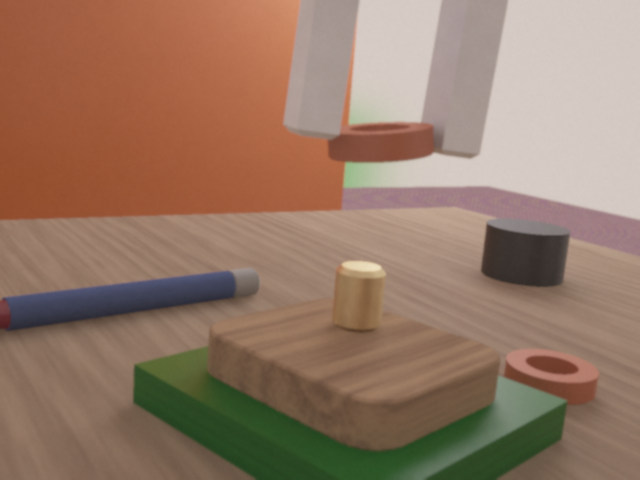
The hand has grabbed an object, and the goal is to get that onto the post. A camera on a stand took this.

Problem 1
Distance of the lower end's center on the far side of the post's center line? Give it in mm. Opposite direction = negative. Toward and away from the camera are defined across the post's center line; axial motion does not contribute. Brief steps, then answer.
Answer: Lower end at (380, 154), post at (361, 266)
Gap along the axis ≈ 34.1 mm
Pushed straight on, it lands at (370, 264)
Its miss has a component of 2.2 px further from the camera
Scale that way ≈ 0.76 px/mm
Offset = 2.2 / 0.76 = 2.9 mm
Answer: 2.9
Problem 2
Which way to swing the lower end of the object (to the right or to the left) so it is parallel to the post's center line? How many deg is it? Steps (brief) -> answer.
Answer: Lower end at (380, 154)
10 mm back along its center line: (379, 121)
If it were straight, that would be at (383, 121)
The difference has a component of 4.1 px to the left
At about 3.36 px/mm, that's 4.1 / 3.36 = 1.2 mm
Its tail end leans asin(1.2 / 10) = 7° that way, so its lower end points to the right
Answer: 7° left
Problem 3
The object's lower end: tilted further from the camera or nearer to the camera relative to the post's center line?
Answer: further
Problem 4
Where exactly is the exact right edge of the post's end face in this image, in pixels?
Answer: (380, 267)
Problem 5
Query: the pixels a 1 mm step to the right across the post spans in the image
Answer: 3.3
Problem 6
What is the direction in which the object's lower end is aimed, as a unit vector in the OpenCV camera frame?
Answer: [0.05, 0.97, 0.25]
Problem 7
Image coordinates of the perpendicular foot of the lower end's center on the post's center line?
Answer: (371, 154)
